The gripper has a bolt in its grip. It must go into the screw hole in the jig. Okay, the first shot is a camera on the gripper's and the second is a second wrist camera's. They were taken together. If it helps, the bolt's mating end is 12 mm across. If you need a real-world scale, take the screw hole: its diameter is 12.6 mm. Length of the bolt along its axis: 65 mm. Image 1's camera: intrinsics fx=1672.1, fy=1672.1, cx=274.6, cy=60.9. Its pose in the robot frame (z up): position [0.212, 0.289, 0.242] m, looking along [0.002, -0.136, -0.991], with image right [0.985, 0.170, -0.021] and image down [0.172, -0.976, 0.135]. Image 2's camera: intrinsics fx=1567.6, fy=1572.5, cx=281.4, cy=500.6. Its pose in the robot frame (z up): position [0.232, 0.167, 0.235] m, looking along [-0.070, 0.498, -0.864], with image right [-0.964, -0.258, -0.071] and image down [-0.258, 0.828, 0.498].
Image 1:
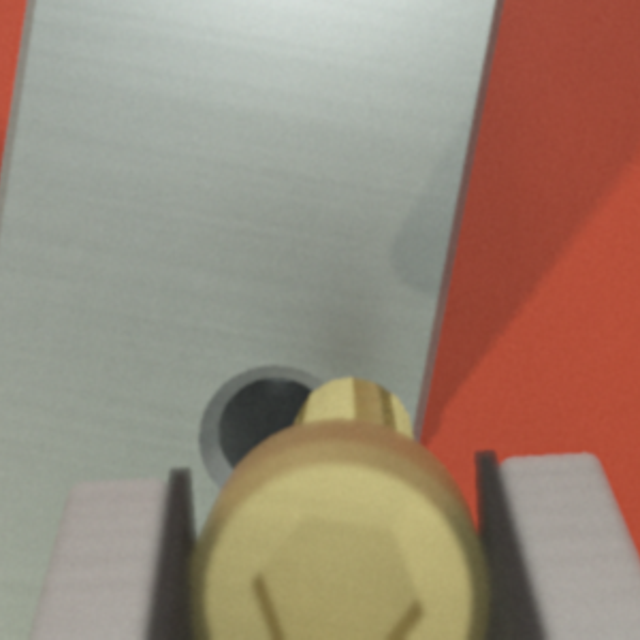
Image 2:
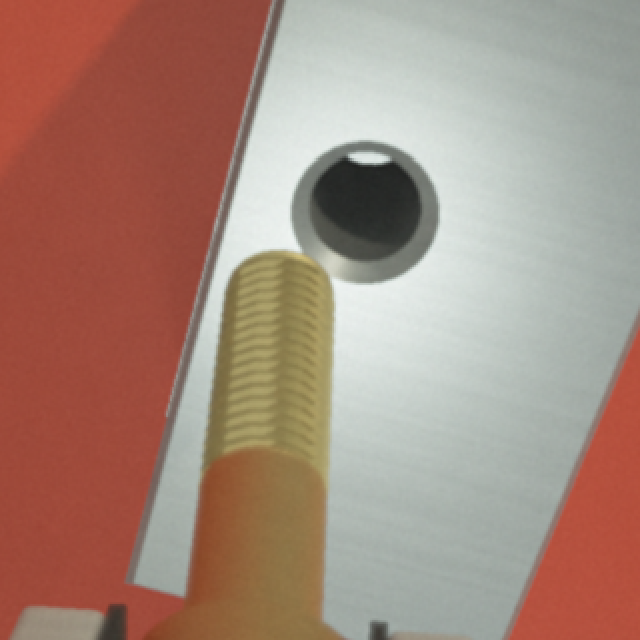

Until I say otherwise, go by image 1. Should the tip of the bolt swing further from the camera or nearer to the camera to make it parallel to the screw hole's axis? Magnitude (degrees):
11.8° nearer

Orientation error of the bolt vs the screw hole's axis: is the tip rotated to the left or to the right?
right

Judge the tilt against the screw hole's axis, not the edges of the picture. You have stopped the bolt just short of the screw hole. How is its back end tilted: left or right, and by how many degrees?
Left, 2.2°

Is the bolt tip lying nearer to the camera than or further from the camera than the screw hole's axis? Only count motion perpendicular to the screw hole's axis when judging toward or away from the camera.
nearer

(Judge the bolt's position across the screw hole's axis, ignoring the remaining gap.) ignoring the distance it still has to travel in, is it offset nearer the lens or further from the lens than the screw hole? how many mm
nearer the lens, 5.1 mm
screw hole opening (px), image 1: [275, 439]
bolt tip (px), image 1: [352, 435]
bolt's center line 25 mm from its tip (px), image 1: [348, 480]
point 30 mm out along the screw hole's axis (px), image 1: [268, 558]
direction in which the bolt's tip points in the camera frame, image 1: [0.06, 0.07, 1.00]
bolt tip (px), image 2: [280, 293]
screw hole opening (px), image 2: [364, 214]
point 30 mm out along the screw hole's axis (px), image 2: [356, 323]
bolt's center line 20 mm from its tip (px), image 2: [270, 412]
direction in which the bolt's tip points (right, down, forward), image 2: [0.05, -0.67, 0.74]
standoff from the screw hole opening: 12.6 mm
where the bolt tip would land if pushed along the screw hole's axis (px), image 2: [288, 250]
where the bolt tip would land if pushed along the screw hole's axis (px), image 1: [350, 394]

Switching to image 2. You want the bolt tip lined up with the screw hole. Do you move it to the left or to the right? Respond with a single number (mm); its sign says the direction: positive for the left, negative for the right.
-7.9

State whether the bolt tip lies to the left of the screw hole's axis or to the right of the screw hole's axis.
left
